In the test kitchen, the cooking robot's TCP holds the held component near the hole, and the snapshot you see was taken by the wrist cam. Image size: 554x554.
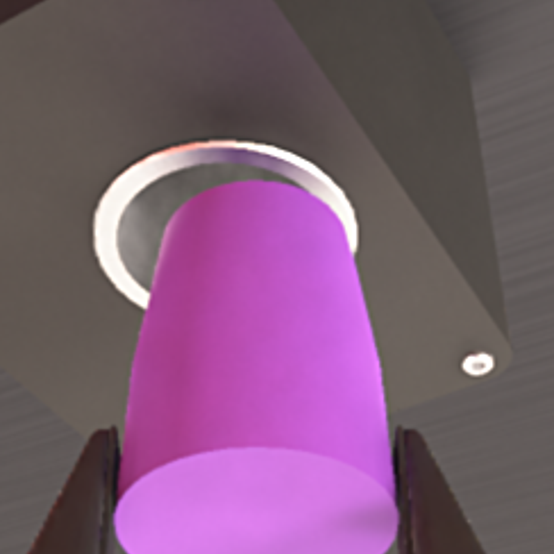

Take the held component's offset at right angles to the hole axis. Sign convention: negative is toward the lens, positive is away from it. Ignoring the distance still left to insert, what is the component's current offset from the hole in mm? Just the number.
-9

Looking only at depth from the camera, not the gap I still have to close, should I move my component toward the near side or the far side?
Toward the far side.

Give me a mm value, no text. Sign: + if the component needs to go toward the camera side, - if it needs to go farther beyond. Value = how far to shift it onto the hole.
-9

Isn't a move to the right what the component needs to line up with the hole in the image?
No

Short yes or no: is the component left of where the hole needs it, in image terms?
No

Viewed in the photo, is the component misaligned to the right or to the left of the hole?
Right
